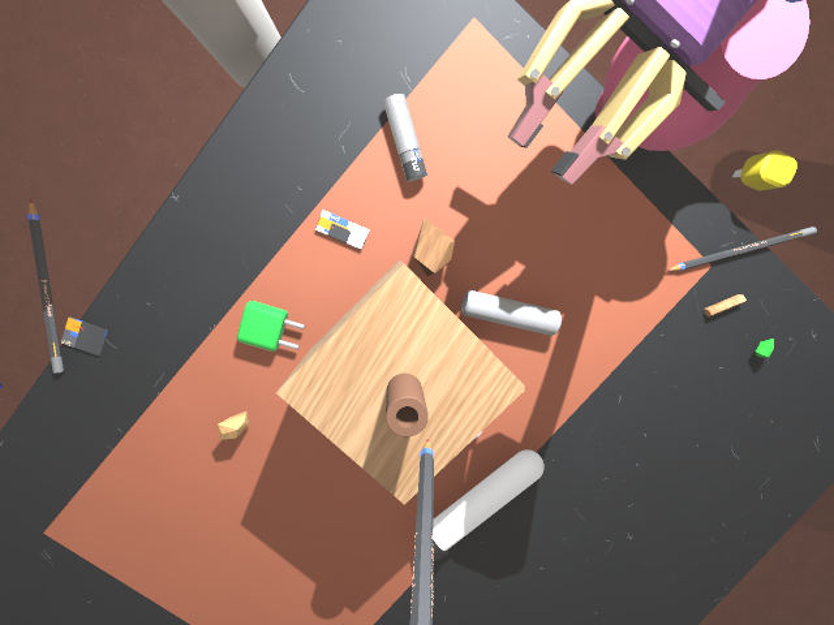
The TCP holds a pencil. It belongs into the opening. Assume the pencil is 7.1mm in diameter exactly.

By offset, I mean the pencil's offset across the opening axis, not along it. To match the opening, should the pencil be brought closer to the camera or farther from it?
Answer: Closer
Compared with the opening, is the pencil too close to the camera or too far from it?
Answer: Too far
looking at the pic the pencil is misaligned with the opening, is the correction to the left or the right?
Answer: to the left
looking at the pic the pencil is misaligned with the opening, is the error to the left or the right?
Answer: to the right
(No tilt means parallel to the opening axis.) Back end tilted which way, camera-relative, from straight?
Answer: Away from the camera.
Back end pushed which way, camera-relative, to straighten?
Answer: Toward the camera.
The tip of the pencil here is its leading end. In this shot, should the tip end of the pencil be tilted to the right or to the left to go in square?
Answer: It should be tilted to the left.
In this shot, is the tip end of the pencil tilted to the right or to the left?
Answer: It's tilted to the right.
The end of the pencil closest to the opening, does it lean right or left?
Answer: It leans right.
